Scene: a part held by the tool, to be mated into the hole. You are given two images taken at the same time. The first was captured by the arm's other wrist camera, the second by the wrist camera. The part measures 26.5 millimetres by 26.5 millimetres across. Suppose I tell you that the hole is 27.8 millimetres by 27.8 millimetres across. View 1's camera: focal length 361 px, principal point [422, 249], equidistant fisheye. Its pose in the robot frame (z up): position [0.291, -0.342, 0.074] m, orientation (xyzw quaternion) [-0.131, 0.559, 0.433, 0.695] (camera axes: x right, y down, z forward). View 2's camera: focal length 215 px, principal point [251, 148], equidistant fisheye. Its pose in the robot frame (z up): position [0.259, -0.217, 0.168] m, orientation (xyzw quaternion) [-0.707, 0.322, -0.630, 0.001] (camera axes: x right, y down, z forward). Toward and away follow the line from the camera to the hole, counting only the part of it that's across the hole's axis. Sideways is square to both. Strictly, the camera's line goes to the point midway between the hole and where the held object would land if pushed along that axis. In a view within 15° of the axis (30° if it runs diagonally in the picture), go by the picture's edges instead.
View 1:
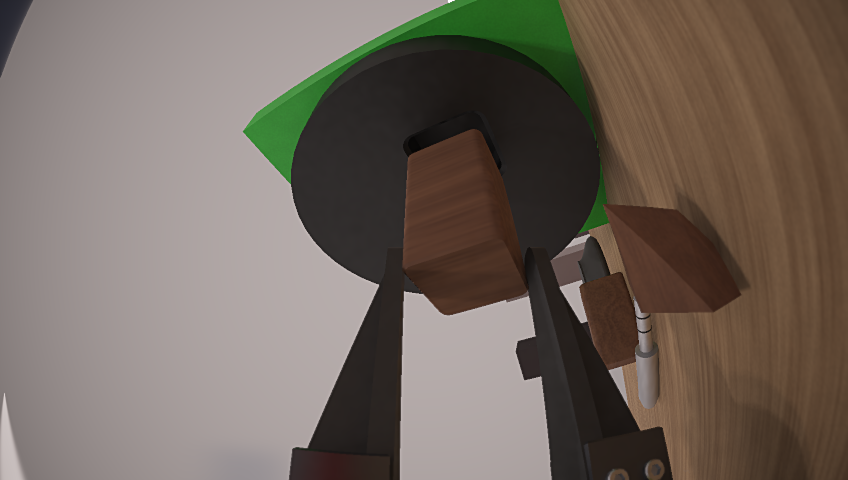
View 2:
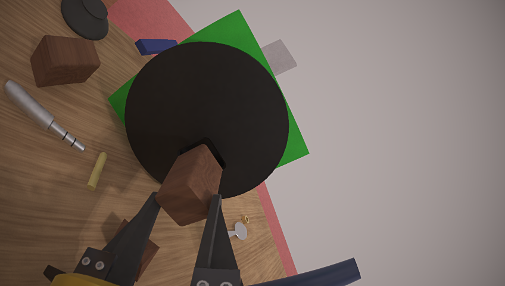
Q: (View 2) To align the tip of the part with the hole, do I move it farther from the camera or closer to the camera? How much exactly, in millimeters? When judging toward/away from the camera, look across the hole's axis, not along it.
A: 0.6 mm farther
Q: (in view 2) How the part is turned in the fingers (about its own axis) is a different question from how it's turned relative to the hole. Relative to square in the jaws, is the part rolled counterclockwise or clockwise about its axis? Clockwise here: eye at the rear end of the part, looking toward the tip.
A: counterclockwise
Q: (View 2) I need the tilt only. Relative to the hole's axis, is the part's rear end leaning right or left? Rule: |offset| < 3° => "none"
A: none
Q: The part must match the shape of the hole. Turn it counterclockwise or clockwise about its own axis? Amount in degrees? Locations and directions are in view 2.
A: 0°
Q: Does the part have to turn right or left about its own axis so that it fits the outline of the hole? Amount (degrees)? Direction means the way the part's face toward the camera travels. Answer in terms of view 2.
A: 0°
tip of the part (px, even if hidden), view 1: [456, 169]
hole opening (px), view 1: [456, 157]
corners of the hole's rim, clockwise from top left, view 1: [403, 142], [477, 111], [505, 171], [438, 196]
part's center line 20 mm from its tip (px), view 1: [461, 208]
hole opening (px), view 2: [201, 159]
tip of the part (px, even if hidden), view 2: [199, 164]
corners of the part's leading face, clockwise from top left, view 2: [177, 157], [204, 143], [222, 170], [195, 182]
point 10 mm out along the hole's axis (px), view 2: [198, 166]
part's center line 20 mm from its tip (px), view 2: [193, 179]
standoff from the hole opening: 7.3 mm
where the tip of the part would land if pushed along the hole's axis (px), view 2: [201, 159]
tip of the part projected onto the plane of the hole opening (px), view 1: [455, 158]
